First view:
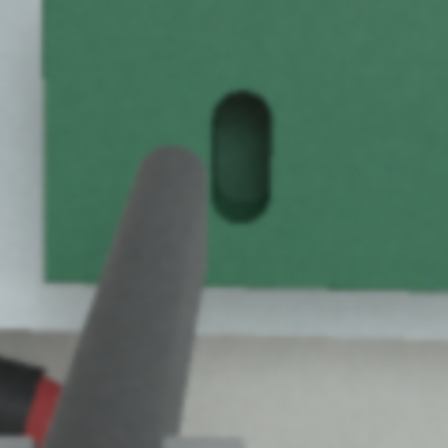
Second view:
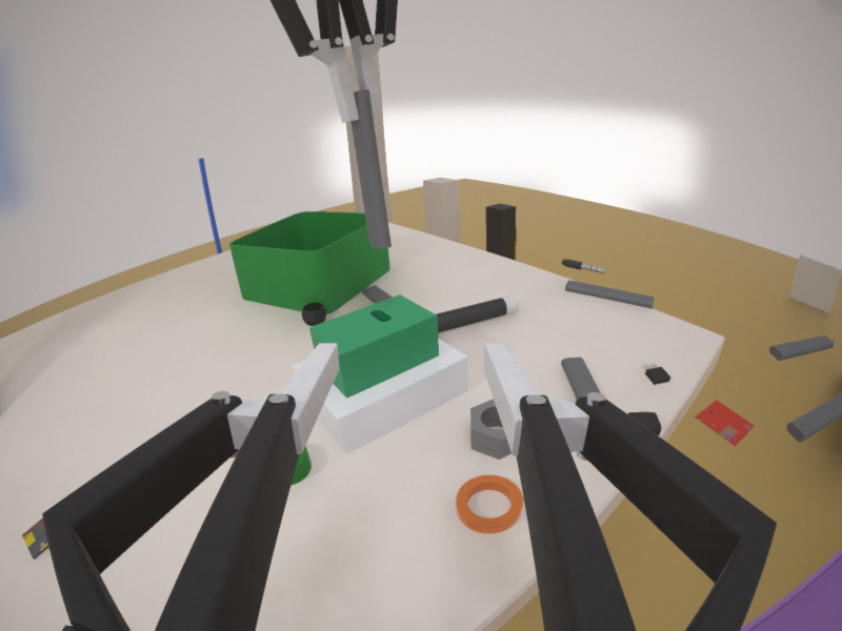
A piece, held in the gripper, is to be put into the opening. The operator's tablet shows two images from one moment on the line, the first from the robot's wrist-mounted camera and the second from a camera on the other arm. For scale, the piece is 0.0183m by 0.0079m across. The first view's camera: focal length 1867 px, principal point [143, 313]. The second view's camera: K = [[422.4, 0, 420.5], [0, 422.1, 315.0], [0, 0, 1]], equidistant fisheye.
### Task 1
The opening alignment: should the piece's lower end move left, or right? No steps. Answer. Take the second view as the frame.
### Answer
Left
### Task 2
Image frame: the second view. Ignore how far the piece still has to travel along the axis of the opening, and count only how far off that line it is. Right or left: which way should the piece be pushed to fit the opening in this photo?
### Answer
It should be pushed to the left.
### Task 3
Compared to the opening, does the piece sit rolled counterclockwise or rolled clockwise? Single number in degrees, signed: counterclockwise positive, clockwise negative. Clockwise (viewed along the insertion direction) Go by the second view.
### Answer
0
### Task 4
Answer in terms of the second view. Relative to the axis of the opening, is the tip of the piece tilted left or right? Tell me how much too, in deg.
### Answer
Right, 3°
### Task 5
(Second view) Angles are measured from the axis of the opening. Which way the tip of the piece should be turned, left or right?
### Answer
It should be turned to the left.
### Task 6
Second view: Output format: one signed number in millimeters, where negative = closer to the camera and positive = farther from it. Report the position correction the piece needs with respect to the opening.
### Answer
-5.0
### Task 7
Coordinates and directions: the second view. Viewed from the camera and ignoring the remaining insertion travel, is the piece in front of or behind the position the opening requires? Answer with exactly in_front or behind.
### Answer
behind
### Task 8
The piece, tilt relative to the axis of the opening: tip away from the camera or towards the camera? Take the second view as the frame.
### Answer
Towards
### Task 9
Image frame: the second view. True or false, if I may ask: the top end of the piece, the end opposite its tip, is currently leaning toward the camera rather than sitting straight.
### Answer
False
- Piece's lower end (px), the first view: [171, 223]
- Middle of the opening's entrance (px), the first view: [241, 157]
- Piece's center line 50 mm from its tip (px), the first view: [136, 369]
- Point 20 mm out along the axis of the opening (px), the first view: [236, 177]
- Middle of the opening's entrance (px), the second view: [380, 315]
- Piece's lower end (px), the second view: [380, 245]
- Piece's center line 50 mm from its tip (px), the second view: [368, 164]
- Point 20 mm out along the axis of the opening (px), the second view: [377, 287]
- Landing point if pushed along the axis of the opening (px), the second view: [387, 311]
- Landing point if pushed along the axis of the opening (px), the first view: [192, 171]
